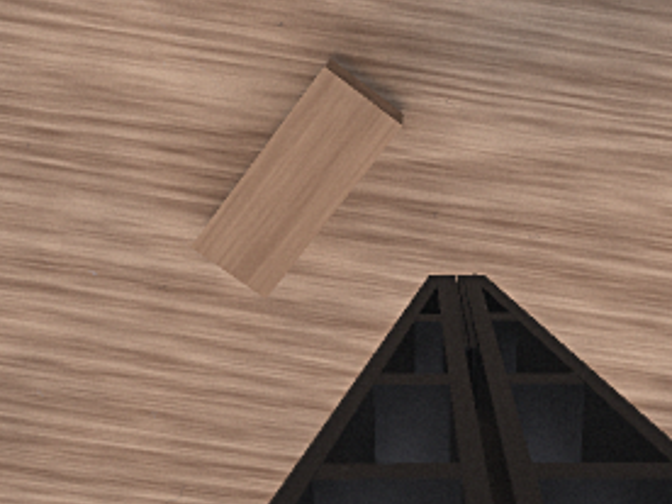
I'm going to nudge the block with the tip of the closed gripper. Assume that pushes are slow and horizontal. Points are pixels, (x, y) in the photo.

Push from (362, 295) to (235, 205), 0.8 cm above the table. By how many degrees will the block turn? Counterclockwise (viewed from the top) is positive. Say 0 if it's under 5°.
-42
